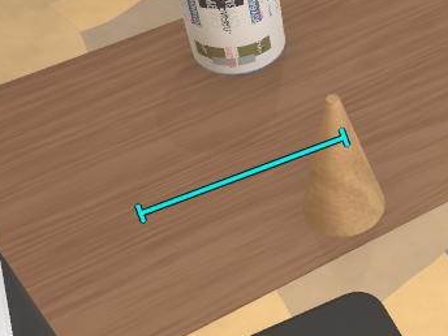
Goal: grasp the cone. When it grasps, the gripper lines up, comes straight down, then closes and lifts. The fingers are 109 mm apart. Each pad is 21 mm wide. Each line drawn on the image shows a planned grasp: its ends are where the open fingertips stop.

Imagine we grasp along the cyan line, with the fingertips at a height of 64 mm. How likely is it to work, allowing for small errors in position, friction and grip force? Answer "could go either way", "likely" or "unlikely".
unlikely
